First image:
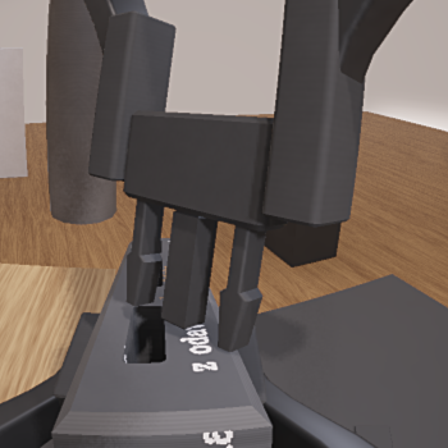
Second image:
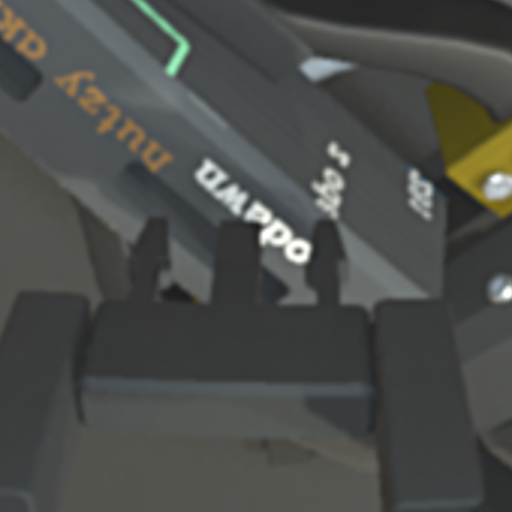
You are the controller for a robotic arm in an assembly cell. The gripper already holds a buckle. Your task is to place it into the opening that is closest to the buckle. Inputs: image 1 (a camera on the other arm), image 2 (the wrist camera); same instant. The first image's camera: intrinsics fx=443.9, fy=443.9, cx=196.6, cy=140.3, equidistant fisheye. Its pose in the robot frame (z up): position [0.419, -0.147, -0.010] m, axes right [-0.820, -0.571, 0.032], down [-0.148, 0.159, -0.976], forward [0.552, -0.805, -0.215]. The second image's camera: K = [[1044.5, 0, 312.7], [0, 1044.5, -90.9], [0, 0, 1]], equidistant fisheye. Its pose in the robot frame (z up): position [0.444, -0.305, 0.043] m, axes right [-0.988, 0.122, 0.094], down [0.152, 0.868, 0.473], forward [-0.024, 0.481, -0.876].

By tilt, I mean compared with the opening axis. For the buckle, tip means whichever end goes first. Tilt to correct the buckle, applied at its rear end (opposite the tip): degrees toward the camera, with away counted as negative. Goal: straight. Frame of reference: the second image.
-5.8°
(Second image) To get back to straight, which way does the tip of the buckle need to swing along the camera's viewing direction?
Toward the camera
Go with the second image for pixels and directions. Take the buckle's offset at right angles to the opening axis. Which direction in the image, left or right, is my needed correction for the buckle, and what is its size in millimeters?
Left, 5.1 mm
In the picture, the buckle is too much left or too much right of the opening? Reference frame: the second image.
Too much right
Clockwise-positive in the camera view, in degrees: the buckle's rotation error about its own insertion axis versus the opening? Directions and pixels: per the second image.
-43.5°
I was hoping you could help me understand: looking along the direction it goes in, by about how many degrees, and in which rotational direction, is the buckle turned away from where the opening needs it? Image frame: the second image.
43.5° counterclockwise
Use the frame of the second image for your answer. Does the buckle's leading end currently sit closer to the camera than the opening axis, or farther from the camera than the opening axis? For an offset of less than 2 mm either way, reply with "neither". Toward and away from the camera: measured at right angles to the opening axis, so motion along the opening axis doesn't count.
closer
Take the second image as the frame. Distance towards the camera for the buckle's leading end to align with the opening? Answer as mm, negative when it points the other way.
-4.9
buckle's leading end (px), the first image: (182, 322)
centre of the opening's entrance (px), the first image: (146, 329)
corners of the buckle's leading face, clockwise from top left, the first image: (125, 301), (145, 297), (249, 344), (230, 352)
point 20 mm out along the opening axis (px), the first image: (141, 224)
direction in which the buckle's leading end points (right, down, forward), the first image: [-0.12, 0.99, -0.01]
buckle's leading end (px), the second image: (241, 234)
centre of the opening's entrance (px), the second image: (201, 238)
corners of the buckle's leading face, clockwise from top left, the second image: (146, 216), (336, 218), (336, 250), (149, 248)
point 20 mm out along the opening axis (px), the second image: (165, 329)
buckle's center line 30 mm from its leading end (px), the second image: (228, 375)
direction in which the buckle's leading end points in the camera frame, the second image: [-0.01, -0.26, 0.96]
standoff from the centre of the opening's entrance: 2.2 mm
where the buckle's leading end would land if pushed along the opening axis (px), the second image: (244, 225)
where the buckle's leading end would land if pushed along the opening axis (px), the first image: (182, 333)
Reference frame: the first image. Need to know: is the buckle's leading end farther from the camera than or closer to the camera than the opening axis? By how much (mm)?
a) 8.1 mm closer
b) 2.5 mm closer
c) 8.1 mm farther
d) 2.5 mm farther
b
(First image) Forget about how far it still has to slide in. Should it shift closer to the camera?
No
